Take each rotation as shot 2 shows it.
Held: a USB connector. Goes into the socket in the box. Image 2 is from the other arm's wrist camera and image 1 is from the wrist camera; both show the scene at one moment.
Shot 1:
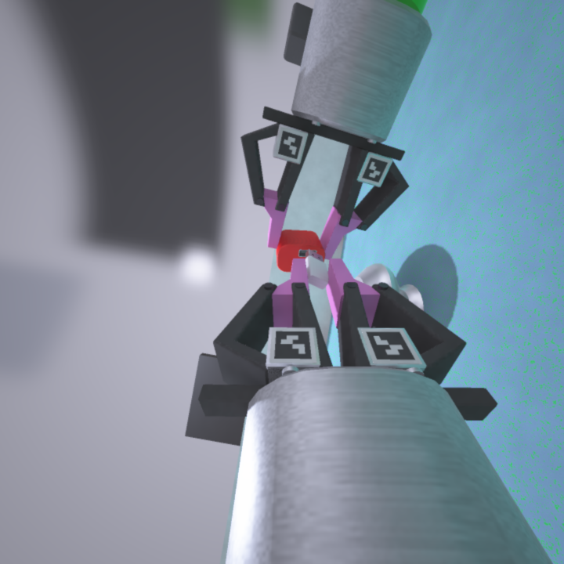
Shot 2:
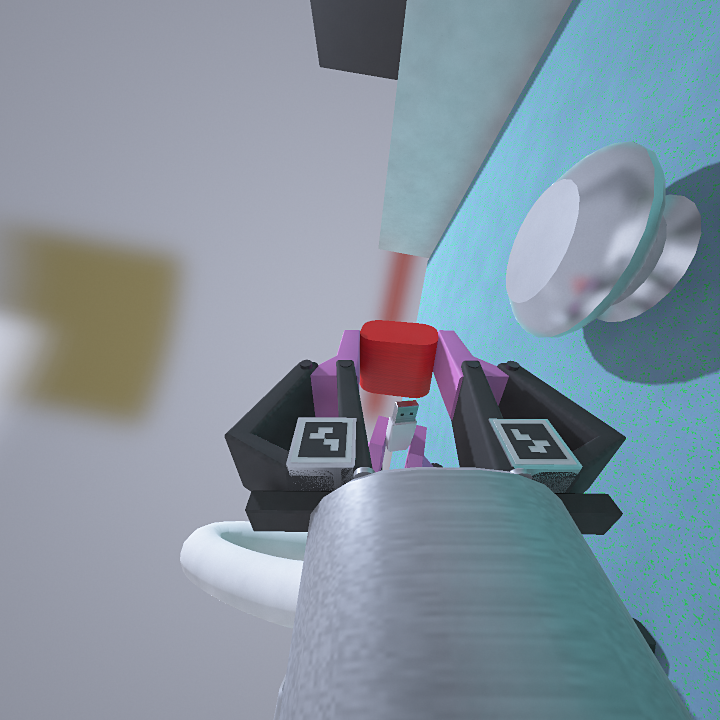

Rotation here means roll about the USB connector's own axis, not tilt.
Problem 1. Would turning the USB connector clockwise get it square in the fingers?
yes

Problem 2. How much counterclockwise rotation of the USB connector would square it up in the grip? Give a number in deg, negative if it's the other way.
-28.6
